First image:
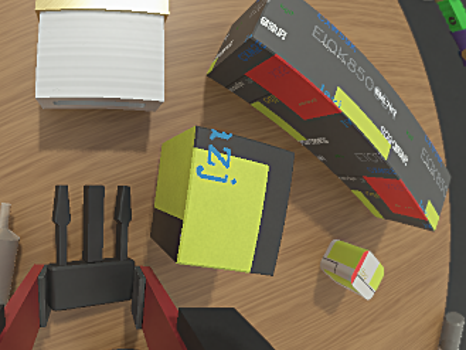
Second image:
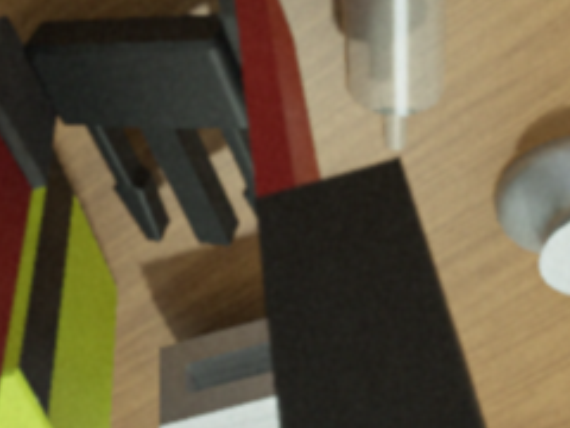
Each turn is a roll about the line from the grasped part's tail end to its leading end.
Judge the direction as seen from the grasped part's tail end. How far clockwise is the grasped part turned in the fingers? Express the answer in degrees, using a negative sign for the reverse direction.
24
